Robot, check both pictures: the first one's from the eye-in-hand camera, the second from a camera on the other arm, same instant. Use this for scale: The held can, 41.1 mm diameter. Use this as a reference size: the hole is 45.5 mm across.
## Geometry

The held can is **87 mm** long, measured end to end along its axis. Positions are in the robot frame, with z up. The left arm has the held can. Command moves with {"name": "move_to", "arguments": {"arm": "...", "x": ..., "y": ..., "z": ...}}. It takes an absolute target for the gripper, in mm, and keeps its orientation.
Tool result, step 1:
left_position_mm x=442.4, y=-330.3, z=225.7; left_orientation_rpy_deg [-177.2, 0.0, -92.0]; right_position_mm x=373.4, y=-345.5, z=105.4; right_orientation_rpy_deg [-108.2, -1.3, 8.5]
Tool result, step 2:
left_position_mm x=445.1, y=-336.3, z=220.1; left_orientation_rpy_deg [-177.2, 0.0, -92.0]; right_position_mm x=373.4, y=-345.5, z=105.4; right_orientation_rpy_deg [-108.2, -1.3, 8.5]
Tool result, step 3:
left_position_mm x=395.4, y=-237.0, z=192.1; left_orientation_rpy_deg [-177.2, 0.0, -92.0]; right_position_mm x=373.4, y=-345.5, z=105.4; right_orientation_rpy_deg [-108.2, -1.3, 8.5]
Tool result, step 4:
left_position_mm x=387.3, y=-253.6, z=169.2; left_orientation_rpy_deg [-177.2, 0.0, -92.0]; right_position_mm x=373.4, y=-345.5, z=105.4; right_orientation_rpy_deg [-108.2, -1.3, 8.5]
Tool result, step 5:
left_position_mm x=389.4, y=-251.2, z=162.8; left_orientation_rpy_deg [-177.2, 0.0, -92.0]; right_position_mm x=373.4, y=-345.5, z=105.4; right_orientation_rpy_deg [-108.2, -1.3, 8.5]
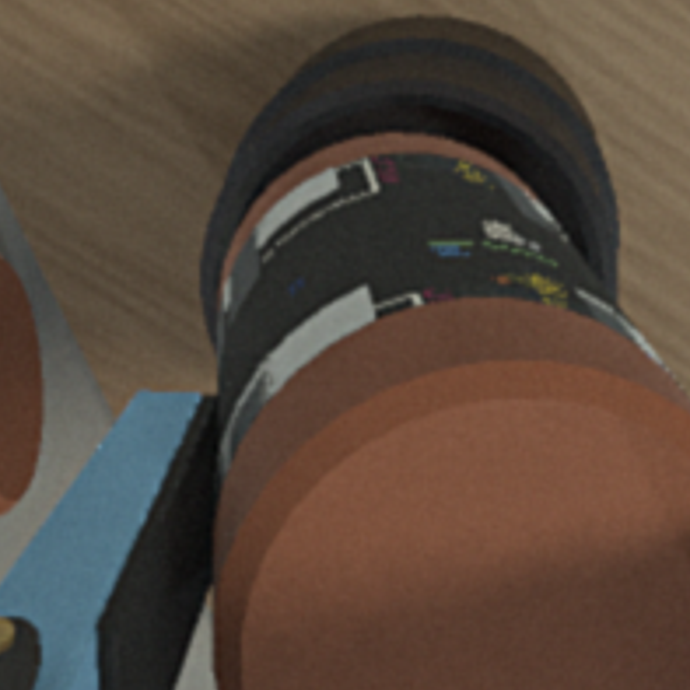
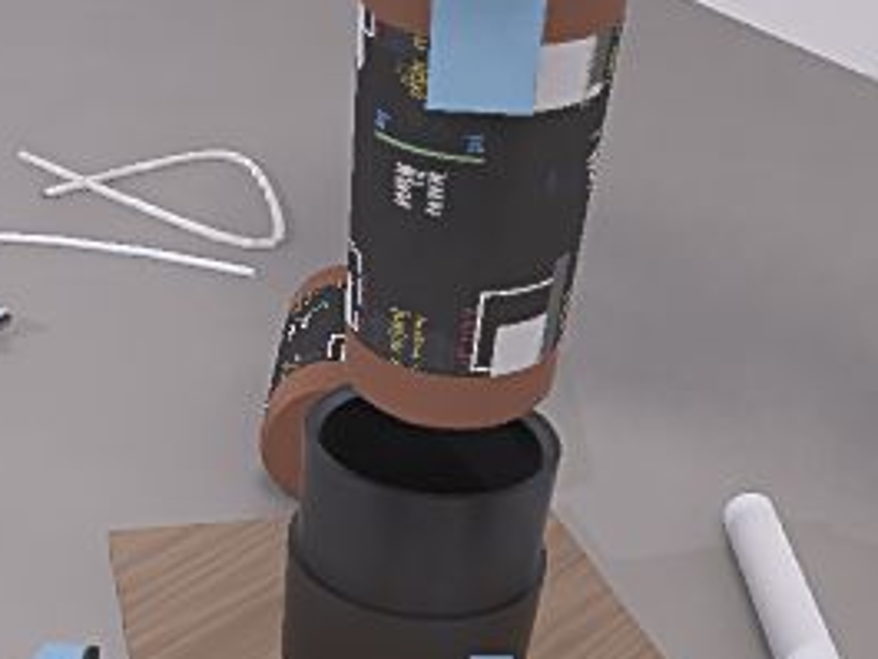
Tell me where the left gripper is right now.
x=389.4, y=-251.2, z=162.8

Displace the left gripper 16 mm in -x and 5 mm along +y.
{"name": "move_to", "arguments": {"arm": "left", "x": 373.4, "y": -246.2, "z": 162.8}}

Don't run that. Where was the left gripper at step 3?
x=395.4, y=-237.0, z=192.1
